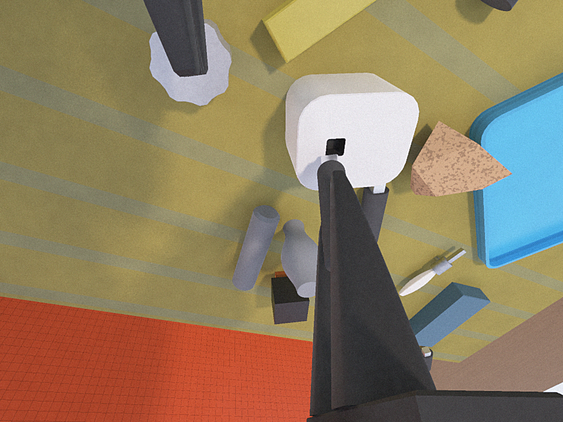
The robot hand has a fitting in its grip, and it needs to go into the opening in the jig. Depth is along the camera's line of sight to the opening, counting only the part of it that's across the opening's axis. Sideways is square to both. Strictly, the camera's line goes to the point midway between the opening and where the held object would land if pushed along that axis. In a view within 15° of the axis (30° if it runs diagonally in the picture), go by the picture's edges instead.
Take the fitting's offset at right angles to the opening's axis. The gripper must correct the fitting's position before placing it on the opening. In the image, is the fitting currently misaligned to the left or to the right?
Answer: To the left
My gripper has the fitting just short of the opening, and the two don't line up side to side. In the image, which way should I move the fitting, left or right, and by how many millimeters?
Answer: Right, 5.0 mm
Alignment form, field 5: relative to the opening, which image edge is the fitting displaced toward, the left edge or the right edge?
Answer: Left edge
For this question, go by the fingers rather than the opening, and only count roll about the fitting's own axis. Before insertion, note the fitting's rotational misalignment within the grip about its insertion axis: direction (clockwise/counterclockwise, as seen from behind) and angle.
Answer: Counterclockwise, 12°
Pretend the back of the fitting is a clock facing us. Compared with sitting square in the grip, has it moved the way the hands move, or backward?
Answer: It has moved backward, 12°.
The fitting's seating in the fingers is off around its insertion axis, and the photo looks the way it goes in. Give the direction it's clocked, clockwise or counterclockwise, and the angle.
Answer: counterclockwise, 12°
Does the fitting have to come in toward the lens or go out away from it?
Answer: in
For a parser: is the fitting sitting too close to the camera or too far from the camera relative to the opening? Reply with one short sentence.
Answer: It is too far from the camera.
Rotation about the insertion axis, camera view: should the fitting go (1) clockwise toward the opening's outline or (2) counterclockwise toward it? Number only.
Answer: 1
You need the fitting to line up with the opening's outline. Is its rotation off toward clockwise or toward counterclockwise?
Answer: It's off toward counterclockwise.
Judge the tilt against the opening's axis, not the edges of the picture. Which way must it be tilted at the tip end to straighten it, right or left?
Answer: left
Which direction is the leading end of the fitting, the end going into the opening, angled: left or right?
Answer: right
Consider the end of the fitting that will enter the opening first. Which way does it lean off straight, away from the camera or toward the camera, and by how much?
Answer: Toward the camera, 9°
